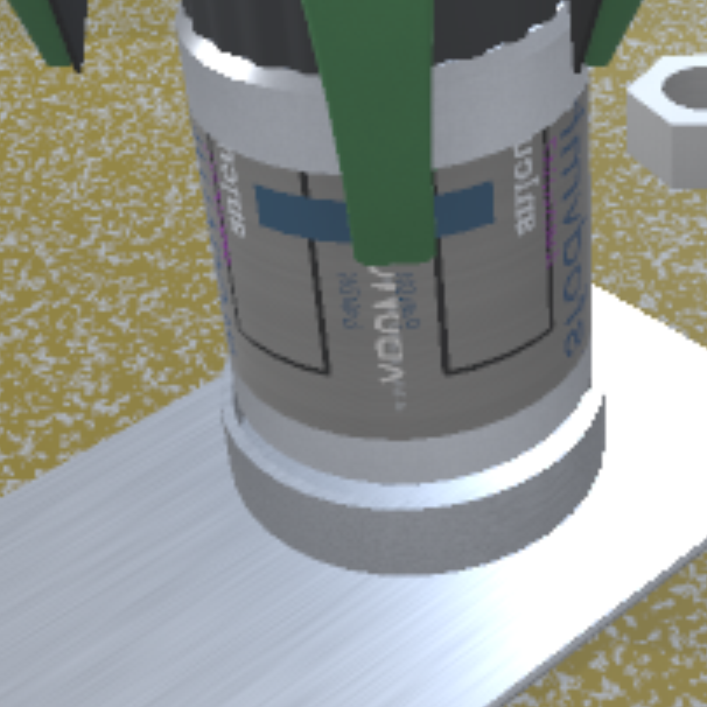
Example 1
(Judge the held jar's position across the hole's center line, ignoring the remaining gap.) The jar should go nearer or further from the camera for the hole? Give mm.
Further, 9 mm.
